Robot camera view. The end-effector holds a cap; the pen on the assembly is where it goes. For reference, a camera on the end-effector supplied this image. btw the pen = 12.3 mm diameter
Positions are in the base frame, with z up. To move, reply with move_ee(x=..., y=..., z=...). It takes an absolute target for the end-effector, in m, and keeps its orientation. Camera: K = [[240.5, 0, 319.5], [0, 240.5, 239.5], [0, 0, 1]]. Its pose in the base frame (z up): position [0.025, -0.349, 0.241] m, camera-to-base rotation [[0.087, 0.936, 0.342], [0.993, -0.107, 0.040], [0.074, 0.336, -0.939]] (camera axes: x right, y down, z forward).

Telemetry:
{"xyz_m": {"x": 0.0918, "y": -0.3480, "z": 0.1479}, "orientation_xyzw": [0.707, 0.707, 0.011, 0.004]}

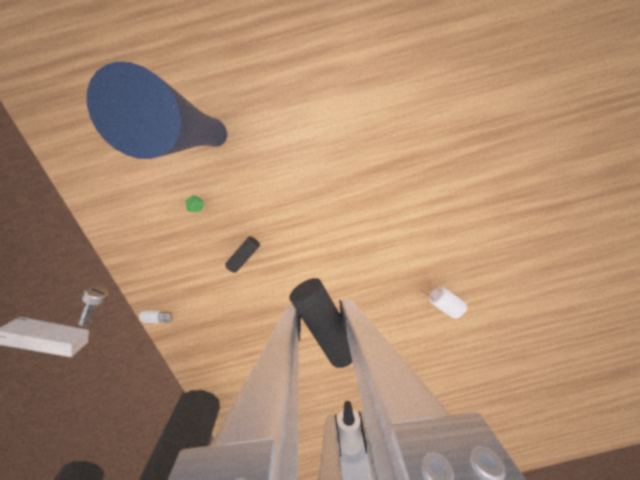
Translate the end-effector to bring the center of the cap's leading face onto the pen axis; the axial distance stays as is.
move_ee(x=0.0917, y=-0.3487, z=0.1533)
